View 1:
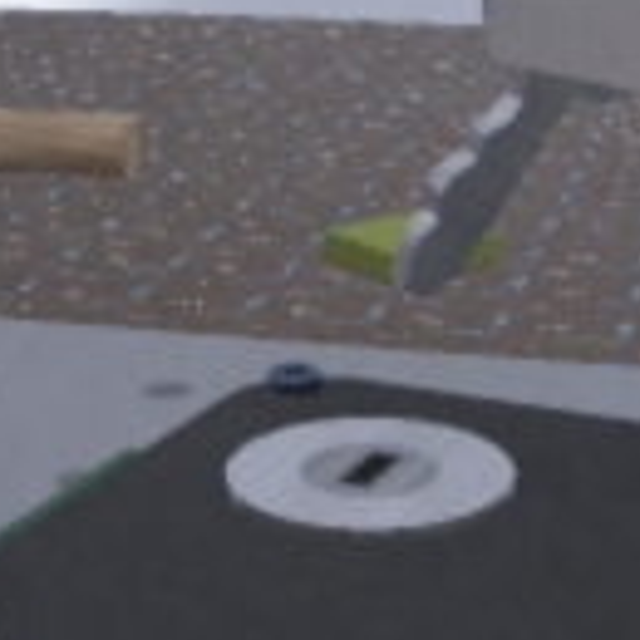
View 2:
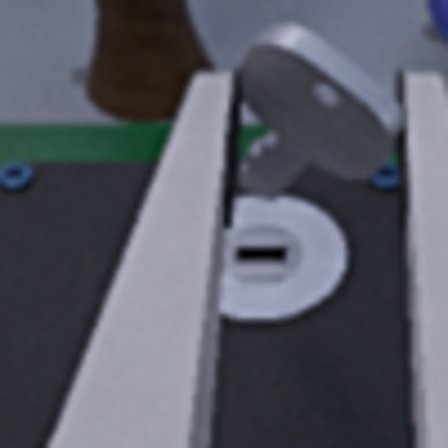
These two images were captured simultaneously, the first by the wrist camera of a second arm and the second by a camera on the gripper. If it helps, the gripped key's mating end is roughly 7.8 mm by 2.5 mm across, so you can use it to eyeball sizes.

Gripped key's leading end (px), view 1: (404, 288)
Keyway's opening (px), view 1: (370, 469)
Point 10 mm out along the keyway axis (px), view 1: (369, 372)
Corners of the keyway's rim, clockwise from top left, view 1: (336, 482), (373, 452), (403, 457), (366, 488)
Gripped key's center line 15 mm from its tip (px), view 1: (491, 152)
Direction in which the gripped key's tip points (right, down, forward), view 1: [-0.54, 0.84, 0.08]
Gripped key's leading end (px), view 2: (252, 186)
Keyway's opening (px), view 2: (261, 254)
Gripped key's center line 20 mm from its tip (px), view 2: (287, 142)
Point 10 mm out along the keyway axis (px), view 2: (259, 211)
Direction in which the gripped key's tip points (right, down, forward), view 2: [-0.31, 0.35, 0.88]
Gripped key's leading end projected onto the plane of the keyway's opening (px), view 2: (257, 271)
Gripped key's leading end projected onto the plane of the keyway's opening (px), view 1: (403, 477)
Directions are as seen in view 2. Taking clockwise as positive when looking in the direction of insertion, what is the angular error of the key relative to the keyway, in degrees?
29°
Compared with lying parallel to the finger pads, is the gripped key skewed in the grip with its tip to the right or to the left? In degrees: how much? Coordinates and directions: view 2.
Left, 18°
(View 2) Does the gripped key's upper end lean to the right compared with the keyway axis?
Yes
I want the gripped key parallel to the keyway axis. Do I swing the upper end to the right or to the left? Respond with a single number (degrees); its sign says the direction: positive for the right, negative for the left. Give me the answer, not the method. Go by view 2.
-16
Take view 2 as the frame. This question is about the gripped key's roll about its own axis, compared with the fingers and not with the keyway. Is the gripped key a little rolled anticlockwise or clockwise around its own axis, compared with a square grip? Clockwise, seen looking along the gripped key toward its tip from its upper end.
Clockwise
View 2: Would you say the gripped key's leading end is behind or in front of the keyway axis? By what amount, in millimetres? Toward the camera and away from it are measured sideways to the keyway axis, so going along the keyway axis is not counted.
In front, 4 mm
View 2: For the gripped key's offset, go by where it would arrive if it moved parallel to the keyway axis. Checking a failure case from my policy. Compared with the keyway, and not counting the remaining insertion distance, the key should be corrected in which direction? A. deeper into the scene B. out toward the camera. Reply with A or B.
A
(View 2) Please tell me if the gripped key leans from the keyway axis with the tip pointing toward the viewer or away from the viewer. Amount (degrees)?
Away, 29°
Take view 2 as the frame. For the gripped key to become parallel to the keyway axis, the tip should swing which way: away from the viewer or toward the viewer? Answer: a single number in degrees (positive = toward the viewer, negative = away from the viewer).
29
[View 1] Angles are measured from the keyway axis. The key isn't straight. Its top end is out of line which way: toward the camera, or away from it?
away
